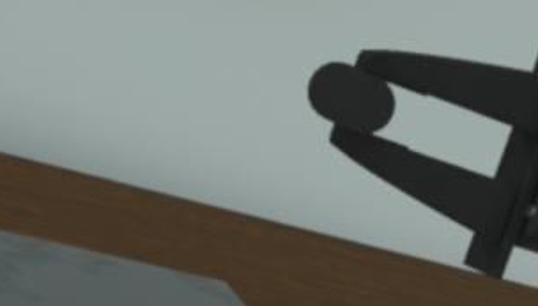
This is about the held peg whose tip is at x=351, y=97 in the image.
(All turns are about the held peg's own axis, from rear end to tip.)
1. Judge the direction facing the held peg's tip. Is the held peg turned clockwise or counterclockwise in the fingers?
Clockwise
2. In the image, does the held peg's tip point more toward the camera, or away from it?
Toward
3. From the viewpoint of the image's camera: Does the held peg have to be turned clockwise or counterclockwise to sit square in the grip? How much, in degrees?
3° counterclockwise
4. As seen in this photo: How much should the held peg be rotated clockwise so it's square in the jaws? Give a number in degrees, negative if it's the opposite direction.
-3
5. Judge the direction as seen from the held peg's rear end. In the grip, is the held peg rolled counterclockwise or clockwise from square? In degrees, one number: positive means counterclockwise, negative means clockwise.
3
